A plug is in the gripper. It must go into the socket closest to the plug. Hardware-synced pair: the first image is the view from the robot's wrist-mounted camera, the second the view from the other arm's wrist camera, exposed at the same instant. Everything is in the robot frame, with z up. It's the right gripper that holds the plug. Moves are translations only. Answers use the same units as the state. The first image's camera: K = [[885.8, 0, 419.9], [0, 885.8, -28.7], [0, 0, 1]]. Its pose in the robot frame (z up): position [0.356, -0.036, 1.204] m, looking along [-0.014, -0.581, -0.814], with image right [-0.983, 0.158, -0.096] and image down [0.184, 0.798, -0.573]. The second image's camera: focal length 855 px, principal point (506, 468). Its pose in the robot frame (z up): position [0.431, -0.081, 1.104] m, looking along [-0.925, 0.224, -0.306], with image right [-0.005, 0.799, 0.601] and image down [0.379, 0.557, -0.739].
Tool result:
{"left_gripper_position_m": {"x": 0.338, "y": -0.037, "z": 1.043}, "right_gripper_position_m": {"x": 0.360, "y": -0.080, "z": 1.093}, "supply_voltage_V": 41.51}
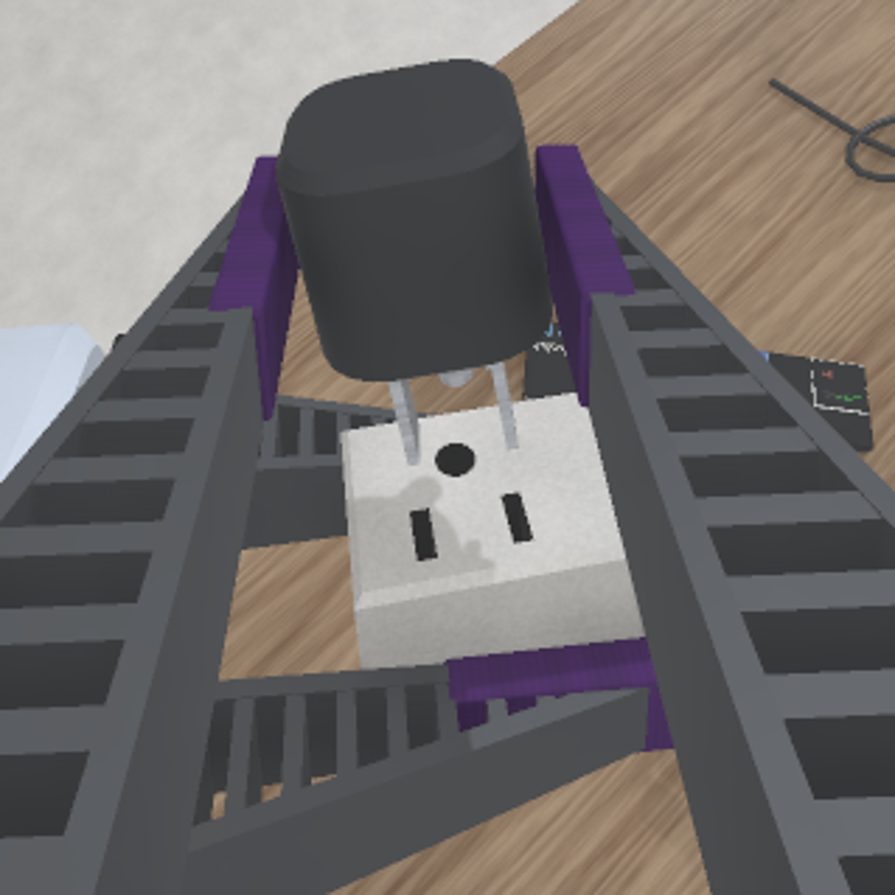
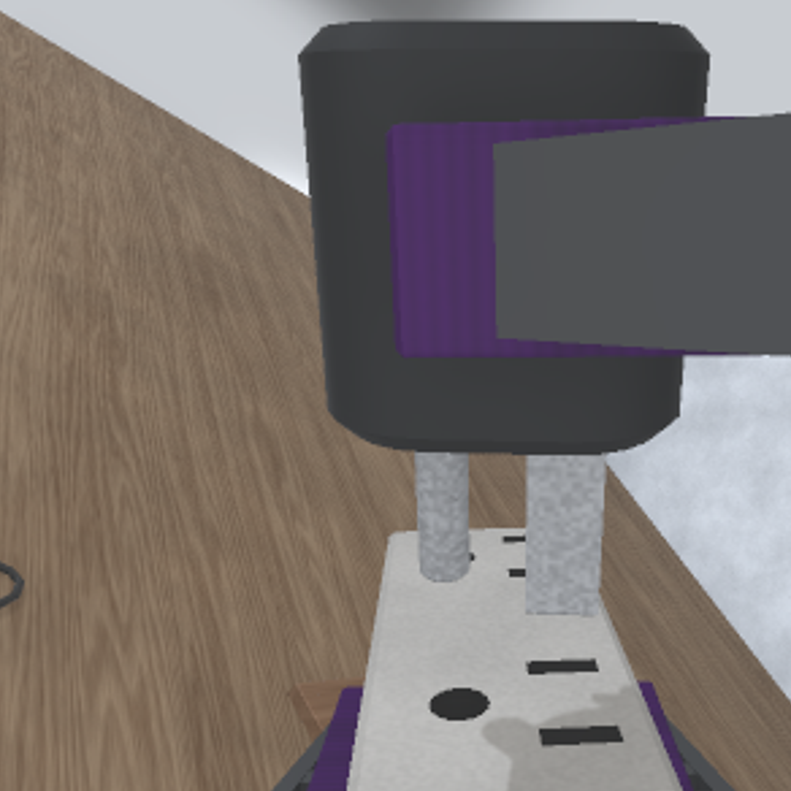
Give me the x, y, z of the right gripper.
{"x": 0.360, "y": -0.080, "z": 1.093}
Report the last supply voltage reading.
41.51 V
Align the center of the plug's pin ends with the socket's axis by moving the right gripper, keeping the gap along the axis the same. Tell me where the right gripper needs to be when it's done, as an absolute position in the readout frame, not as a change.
{"x": 0.360, "y": -0.079, "z": 1.094}
